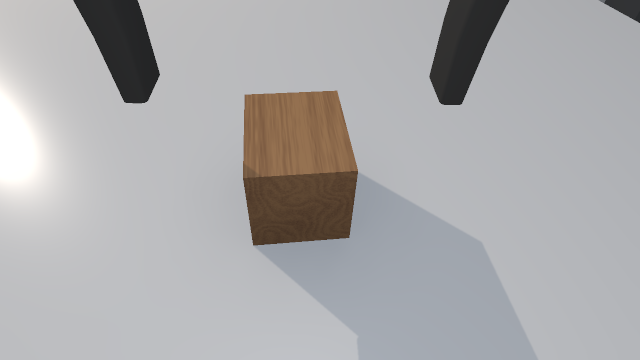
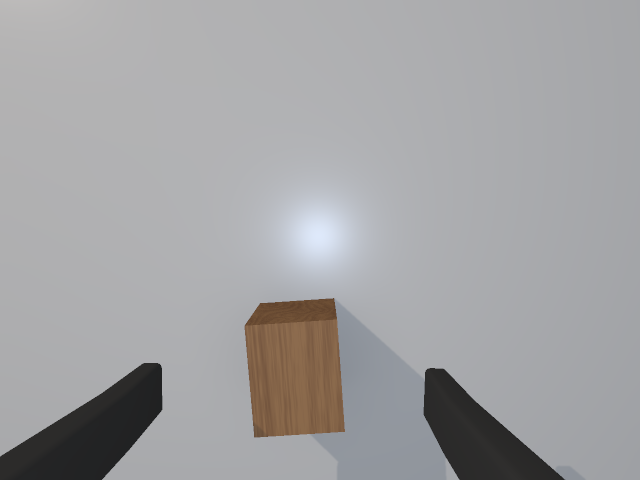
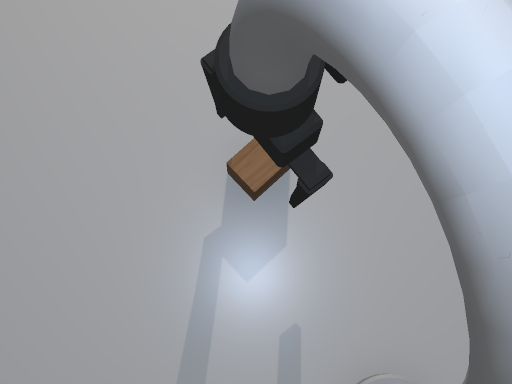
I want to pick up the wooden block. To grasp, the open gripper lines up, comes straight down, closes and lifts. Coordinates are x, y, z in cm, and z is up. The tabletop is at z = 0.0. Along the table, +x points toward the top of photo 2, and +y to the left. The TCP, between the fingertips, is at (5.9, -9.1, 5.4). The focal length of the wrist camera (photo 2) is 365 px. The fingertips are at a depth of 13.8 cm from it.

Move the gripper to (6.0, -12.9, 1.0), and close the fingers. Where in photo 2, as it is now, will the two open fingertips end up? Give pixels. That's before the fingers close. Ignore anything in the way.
(275, 344) and (474, 348)

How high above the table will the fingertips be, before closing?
1.0 cm

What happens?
A finger hits the wooden block on the way in.

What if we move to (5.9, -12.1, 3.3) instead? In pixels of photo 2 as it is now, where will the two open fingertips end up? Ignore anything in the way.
(251, 365) and (479, 369)

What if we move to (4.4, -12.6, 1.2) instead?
(269, 377) and (469, 381)

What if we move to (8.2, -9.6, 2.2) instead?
(199, 307) and (415, 311)

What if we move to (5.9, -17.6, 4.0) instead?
(378, 372) and (618, 377)

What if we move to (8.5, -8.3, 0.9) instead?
(183, 294) and (383, 298)

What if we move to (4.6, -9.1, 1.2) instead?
(199, 374) and (400, 377)
